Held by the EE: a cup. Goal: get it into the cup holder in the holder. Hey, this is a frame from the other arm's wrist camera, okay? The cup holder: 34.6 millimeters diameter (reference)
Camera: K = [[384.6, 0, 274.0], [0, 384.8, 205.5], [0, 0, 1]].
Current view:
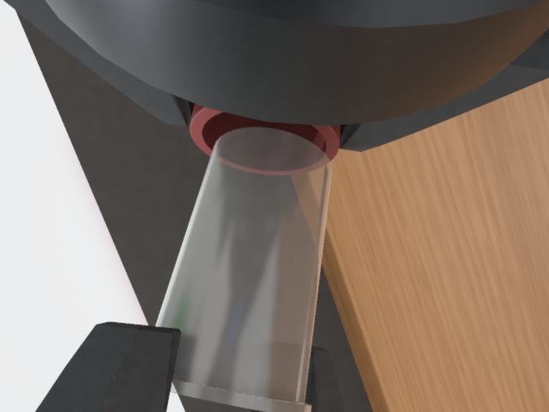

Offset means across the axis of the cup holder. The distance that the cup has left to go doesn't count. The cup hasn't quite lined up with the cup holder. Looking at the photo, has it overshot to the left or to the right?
It has overshot to the right.
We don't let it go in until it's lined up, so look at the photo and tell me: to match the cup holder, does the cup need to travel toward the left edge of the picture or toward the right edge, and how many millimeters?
Toward the left edge, 2.9 mm
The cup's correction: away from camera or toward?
Away from the camera.
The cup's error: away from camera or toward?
Toward the camera.
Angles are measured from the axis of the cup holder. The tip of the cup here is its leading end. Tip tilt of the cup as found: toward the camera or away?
As found, the tip is tilted 5° away from the camera.
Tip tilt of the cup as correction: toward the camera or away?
As correction, the tip should be tilted 5° toward the camera.
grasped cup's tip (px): (272, 164)
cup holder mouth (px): (264, 144)
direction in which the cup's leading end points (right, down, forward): [0.18, -0.89, 0.42]
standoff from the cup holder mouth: 6.5 mm
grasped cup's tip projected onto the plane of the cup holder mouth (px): (274, 143)
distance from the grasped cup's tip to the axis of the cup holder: 3.3 mm
